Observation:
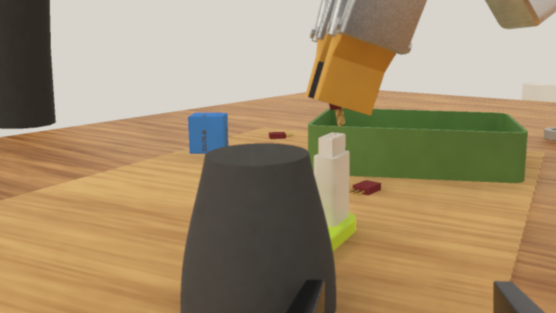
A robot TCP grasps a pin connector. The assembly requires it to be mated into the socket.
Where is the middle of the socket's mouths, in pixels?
[332, 135]
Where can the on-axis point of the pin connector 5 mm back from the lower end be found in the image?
[339, 113]
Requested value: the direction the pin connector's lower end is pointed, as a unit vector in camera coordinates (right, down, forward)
[0.16, 0.98, 0.15]
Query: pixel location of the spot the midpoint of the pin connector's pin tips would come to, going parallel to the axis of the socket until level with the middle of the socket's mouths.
[341, 141]
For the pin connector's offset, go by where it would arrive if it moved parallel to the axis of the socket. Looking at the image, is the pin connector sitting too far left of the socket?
No
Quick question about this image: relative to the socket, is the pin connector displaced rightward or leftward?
It's displaced rightward.
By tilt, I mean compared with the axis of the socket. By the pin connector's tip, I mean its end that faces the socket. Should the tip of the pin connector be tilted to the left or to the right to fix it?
The tip should be tilted to the left.
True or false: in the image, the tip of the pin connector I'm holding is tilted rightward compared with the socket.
True
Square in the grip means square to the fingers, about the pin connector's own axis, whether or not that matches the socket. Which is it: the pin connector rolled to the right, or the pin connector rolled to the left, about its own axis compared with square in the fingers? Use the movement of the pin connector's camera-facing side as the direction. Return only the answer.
Left
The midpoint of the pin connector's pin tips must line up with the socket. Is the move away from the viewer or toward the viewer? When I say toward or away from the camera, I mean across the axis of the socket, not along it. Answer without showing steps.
Away
